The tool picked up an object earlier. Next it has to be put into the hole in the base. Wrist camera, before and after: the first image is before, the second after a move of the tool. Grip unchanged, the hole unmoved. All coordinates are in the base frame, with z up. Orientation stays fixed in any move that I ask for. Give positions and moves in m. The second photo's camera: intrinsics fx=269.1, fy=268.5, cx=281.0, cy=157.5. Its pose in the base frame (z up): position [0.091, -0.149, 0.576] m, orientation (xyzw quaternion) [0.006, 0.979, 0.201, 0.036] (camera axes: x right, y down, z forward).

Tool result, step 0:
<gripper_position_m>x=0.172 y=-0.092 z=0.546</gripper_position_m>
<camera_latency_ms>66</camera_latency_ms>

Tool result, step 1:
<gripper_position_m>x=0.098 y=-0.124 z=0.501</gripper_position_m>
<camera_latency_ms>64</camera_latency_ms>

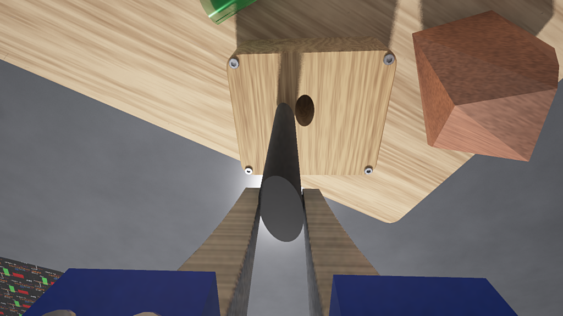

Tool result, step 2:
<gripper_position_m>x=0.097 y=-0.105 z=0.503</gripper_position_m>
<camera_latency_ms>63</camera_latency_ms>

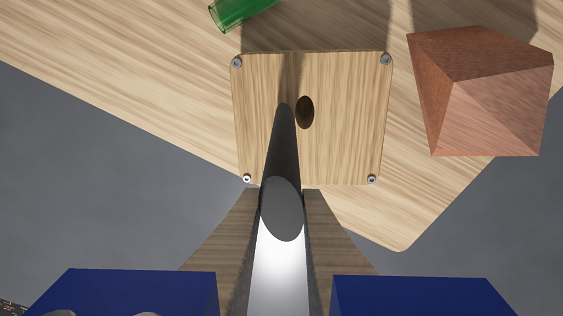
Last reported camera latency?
63 ms
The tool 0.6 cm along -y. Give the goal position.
x=0.097 y=-0.111 z=0.503
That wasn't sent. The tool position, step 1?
x=0.098 y=-0.124 z=0.501
